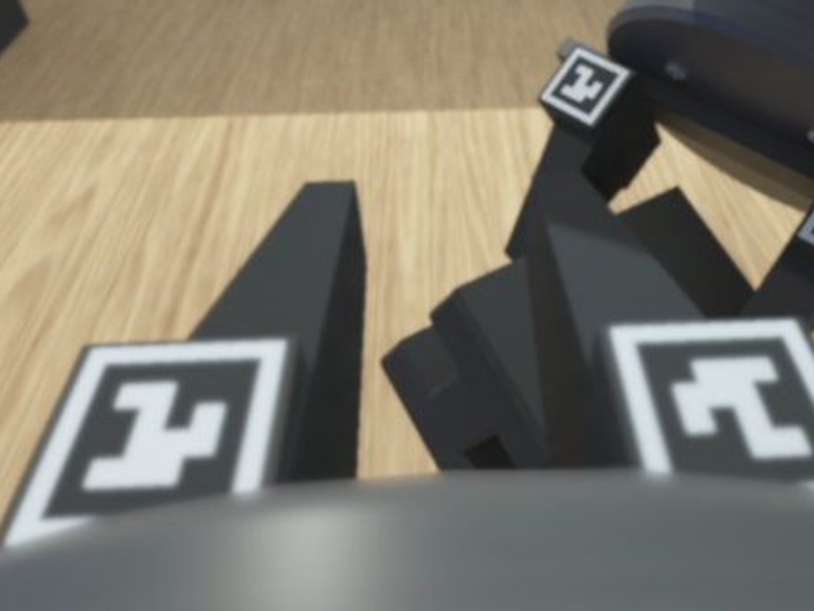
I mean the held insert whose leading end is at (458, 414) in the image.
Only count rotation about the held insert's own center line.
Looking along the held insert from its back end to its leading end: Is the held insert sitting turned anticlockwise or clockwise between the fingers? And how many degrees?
27° anticlockwise

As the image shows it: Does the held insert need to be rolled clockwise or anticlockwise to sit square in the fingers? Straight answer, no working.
anticlockwise

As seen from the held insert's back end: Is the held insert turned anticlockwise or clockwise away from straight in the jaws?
anticlockwise

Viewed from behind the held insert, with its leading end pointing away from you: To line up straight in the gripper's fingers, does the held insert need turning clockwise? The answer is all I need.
yes
